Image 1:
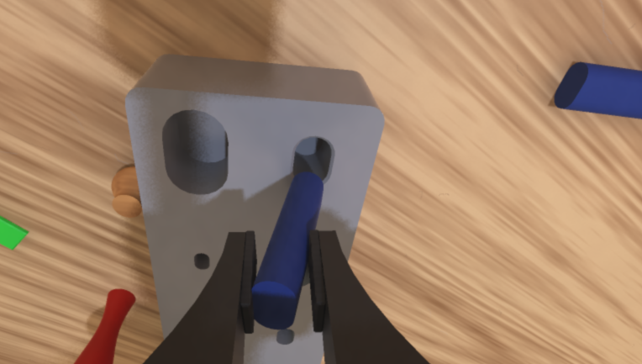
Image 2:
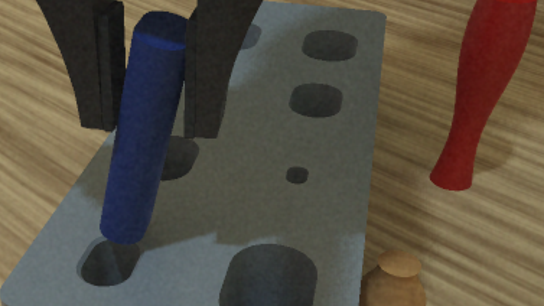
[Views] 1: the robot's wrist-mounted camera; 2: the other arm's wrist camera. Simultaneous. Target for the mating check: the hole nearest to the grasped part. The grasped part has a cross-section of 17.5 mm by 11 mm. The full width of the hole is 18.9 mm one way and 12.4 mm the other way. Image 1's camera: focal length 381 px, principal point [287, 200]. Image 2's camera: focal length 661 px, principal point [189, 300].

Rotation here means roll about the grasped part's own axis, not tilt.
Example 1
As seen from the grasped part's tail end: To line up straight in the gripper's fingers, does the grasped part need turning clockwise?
No

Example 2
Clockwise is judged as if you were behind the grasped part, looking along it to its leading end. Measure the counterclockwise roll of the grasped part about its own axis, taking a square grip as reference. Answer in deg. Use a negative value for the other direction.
-4
